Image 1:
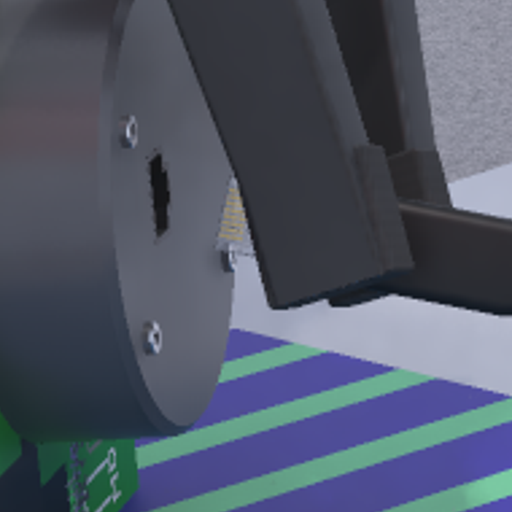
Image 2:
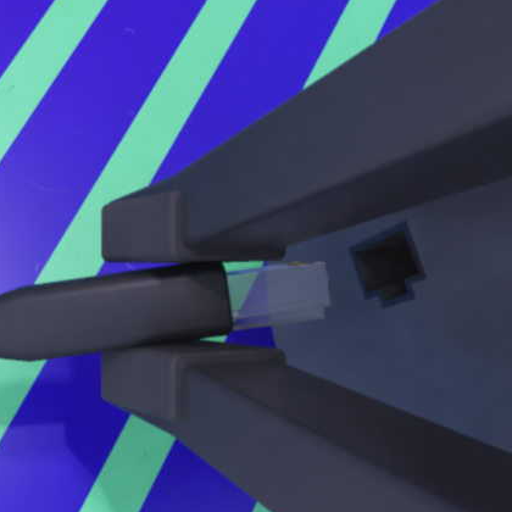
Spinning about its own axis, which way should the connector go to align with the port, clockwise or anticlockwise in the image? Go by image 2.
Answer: It should go anticlockwise.
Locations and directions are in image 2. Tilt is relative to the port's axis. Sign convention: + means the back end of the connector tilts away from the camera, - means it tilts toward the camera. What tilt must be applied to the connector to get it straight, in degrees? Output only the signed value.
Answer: -14
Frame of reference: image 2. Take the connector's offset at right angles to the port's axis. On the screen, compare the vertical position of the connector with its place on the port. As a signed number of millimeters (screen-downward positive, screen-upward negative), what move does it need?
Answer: -1 mm
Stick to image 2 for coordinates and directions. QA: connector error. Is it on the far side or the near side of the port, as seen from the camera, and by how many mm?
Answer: Far side, 3 mm
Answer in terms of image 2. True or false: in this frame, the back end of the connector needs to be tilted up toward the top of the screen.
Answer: False
